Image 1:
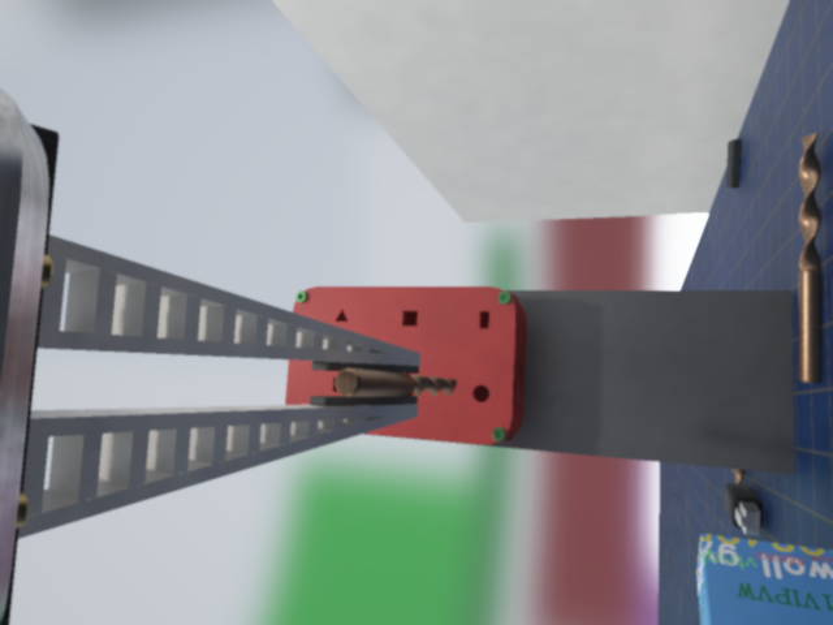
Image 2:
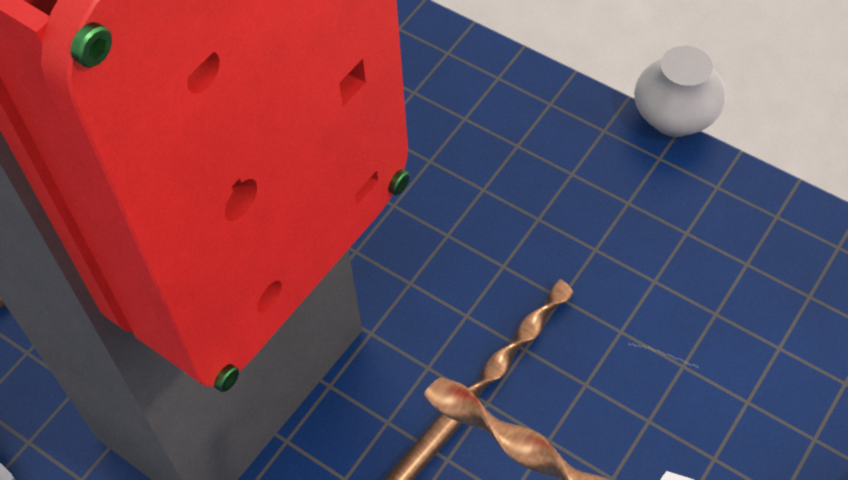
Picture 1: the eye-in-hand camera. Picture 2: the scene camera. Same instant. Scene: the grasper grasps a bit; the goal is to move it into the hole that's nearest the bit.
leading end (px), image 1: (451, 387)
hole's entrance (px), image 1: (481, 393)
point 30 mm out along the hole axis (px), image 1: (463, 393)
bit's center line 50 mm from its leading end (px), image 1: (404, 384)
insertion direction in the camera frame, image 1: [0.34, 0.13, 0.93]
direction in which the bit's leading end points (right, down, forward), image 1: [0.34, 0.13, 0.93]
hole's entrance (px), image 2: (269, 296)
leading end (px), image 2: (433, 386)
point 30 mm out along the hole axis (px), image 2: (385, 372)
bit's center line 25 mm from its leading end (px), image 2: (540, 456)
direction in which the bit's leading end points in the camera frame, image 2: [-0.81, -0.49, 0.33]
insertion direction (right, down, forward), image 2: [-0.81, -0.49, 0.33]
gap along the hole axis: 40 mm
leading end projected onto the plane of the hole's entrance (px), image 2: (275, 284)
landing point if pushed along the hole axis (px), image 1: (476, 388)
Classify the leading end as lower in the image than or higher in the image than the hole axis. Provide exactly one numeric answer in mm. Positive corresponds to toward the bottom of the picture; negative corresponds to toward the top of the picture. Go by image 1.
-2
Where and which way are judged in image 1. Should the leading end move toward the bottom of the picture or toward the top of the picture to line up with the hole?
down
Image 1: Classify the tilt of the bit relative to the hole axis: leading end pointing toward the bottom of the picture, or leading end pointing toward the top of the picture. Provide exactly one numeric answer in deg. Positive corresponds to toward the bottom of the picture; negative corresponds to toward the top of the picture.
0
